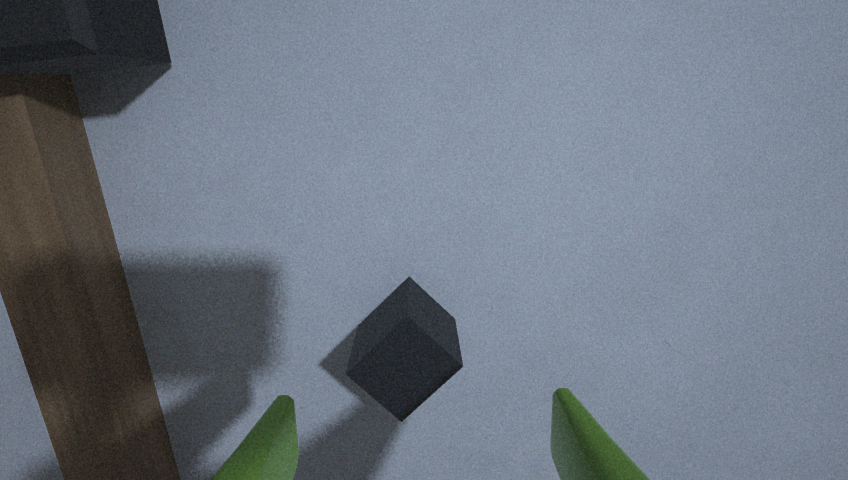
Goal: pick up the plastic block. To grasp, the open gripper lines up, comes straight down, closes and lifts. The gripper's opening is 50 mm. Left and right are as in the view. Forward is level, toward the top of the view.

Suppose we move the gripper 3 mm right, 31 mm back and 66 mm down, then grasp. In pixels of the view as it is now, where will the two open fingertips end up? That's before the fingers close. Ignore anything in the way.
(356, 387) and (507, 383)

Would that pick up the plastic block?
No.
